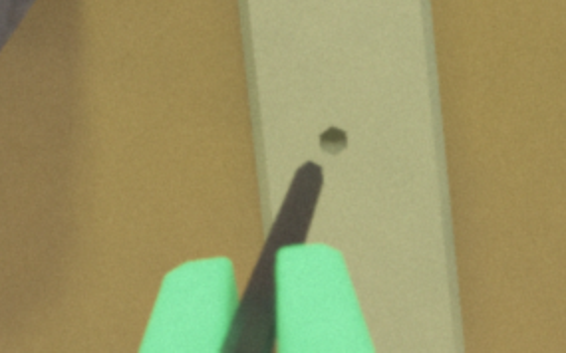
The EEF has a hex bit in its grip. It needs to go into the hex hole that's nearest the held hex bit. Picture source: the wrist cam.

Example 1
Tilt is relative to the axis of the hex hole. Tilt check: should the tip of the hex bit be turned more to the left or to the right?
left
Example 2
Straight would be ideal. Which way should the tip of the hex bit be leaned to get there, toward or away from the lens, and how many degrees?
Toward the lens, 13.3°
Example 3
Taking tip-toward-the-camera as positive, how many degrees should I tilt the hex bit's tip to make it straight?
13.3 degrees
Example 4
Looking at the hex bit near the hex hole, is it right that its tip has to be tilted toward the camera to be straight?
Yes
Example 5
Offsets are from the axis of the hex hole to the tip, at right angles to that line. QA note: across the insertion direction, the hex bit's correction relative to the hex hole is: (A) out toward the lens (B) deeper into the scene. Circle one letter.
B
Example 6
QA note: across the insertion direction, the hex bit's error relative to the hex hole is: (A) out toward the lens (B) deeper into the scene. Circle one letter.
A
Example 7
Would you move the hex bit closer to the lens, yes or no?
No
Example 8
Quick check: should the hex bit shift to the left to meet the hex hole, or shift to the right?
It should shift to the right.
